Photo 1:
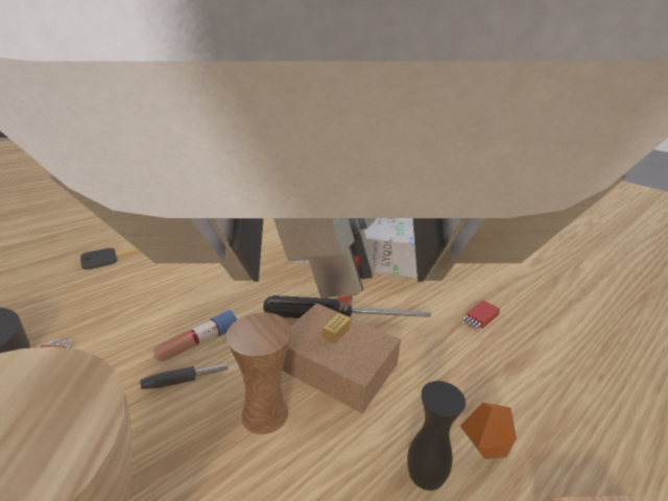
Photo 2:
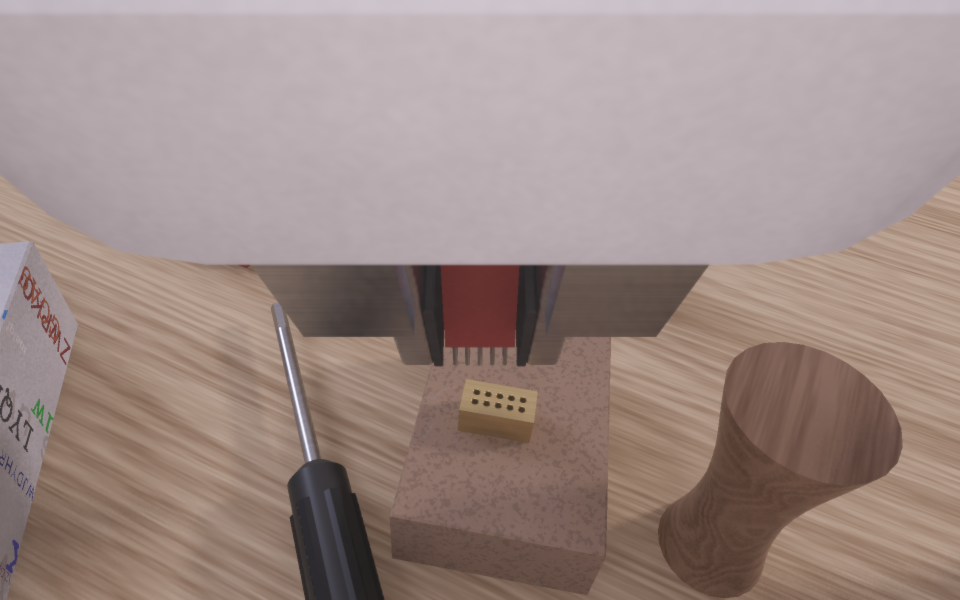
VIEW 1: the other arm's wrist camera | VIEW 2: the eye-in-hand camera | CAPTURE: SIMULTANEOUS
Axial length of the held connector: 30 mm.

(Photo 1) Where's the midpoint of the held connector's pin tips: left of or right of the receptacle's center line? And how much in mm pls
Right, 4.8 mm
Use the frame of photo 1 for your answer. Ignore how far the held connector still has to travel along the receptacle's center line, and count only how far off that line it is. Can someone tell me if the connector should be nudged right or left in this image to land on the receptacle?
It should be nudged left.
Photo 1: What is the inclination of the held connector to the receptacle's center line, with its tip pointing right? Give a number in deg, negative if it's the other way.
-2.2
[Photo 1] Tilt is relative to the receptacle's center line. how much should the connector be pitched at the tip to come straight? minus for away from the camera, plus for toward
-3.5°
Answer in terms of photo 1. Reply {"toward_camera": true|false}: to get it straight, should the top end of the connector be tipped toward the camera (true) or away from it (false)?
{"toward_camera": true}
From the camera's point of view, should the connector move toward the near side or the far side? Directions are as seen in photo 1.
Toward the near side.
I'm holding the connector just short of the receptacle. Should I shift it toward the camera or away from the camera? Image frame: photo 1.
I should shift it toward the camera.
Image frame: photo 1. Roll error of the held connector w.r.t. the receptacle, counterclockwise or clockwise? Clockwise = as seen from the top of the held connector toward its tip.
Counterclockwise
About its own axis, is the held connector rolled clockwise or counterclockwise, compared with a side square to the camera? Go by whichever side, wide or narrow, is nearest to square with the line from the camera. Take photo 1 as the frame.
Clockwise
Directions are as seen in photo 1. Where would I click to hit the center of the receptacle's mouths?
[336, 322]
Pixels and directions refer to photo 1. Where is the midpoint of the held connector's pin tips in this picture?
[346, 306]
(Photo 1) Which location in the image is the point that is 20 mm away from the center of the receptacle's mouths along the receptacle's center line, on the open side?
[338, 294]
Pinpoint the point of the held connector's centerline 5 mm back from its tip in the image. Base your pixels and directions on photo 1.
[346, 298]
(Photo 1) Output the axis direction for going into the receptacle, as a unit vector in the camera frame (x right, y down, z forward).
[-0.04, 0.88, 0.47]
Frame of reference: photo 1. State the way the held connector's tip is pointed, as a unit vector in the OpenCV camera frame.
[-0.08, 0.91, 0.41]
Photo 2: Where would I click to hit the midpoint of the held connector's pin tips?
[479, 359]
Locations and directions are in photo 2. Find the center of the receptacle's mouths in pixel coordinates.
[499, 400]
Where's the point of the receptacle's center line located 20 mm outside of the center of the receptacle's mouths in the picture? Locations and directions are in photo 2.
[508, 339]
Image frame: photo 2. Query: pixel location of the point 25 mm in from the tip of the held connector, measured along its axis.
[479, 269]
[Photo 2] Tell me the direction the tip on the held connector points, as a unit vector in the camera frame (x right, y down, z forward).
[0.00, 0.71, 0.70]
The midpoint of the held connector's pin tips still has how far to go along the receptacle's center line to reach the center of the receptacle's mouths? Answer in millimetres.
9.7 mm
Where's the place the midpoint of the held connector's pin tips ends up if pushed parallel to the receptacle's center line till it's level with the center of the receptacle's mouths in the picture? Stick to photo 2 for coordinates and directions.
[476, 387]
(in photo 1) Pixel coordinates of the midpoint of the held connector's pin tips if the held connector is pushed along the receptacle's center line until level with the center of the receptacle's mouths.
[345, 319]
